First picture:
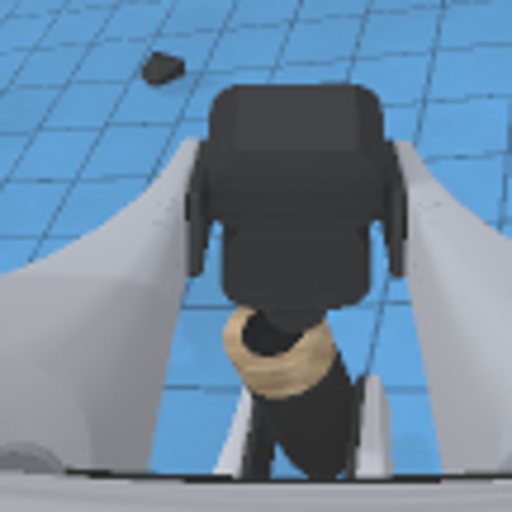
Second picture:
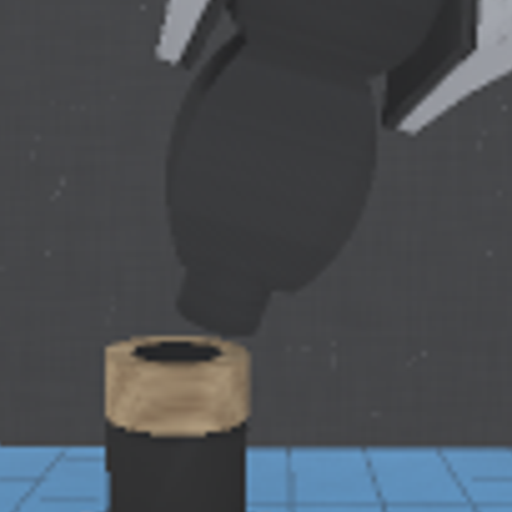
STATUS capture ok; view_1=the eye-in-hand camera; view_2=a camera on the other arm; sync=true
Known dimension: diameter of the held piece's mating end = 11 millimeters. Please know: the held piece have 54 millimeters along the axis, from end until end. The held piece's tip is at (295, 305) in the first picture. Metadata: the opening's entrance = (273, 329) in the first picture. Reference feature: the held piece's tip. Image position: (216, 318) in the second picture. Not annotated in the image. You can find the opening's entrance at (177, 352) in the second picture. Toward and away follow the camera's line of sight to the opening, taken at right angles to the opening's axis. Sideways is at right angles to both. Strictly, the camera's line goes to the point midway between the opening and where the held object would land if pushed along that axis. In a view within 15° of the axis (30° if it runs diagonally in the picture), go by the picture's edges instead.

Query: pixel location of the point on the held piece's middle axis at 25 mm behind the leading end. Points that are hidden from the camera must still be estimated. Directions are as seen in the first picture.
(296, 231)

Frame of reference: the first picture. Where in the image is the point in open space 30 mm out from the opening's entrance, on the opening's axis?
(219, 218)

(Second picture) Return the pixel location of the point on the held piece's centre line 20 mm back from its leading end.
(265, 170)

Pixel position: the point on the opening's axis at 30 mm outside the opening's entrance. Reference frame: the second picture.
(178, 110)

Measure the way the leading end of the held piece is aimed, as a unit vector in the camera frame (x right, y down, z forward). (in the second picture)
[-0.28, 0.88, 0.38]

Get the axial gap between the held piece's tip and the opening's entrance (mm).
4

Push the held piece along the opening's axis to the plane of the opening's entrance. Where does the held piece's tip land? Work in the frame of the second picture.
(216, 349)

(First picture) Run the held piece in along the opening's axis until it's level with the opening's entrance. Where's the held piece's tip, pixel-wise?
(302, 319)

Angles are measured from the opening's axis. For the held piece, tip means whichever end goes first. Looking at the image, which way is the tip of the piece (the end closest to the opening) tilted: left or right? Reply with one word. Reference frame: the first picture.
left

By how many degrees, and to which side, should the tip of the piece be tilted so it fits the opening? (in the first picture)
10° to the right

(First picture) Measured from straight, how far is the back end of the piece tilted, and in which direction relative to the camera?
15°, toward the camera

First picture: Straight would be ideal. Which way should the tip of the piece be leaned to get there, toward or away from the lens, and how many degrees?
Toward the lens, 15°

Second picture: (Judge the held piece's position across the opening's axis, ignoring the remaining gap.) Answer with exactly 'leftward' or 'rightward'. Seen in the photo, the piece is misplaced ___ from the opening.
rightward

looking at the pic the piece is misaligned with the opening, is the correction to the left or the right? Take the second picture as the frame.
to the left
